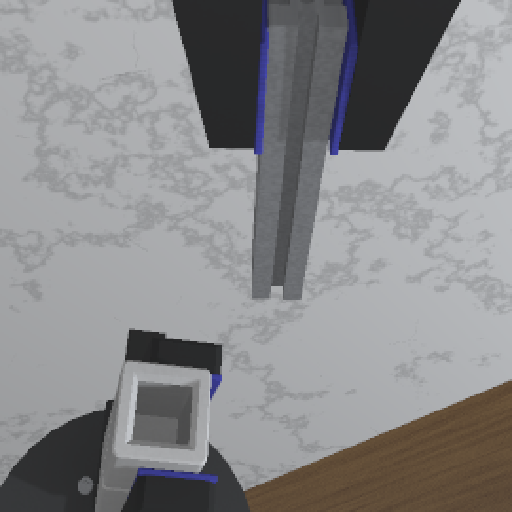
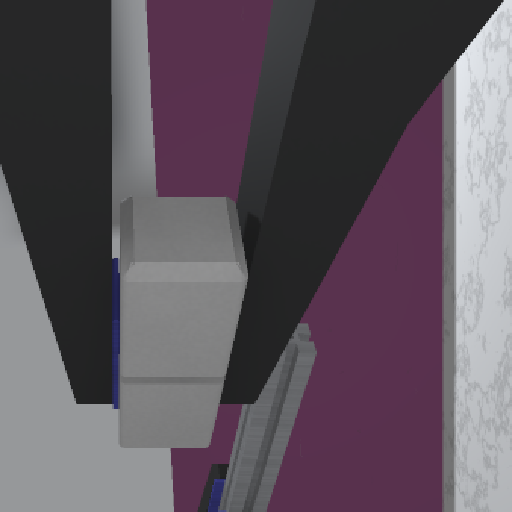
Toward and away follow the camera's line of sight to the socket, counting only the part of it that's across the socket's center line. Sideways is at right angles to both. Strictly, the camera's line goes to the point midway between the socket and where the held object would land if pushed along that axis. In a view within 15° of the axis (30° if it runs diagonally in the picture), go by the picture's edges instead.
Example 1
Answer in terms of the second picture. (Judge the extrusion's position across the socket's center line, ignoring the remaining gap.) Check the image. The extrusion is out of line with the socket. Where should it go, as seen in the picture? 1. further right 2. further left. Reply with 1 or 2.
2

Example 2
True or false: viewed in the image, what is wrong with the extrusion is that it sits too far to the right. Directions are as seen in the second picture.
True

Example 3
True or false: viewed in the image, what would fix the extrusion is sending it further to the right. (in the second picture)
False

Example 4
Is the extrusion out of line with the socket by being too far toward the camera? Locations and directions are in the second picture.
No

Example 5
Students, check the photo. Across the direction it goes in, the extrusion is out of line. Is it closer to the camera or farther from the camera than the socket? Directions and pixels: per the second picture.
Farther

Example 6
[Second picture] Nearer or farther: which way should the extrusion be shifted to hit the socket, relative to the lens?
Nearer

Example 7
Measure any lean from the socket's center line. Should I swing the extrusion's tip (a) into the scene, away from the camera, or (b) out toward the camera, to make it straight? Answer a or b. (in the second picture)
b
